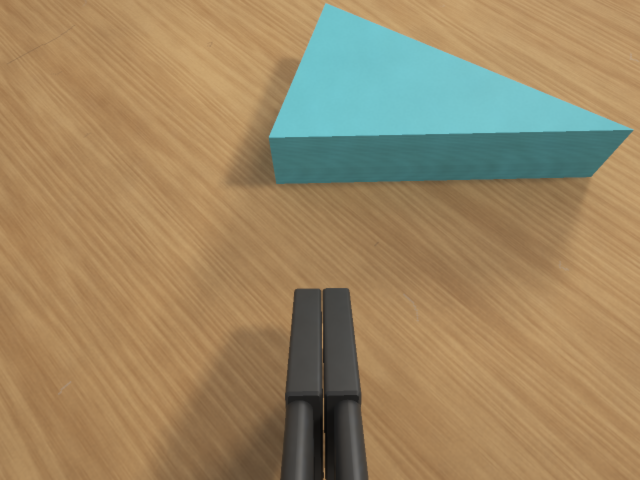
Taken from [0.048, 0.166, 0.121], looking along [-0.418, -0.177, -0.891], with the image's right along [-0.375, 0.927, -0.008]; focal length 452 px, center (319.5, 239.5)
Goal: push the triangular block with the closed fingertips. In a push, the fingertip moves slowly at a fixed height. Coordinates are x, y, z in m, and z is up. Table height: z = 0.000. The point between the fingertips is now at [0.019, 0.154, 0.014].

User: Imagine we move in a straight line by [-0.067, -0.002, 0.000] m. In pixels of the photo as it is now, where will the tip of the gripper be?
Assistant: [397, 122]

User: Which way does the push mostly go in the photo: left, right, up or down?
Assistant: up

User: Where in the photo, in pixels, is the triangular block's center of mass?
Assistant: [398, 111]

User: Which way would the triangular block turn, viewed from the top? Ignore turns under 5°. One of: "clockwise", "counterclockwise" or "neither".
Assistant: neither

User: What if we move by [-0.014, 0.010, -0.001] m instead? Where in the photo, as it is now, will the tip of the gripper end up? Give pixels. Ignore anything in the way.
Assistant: [379, 292]
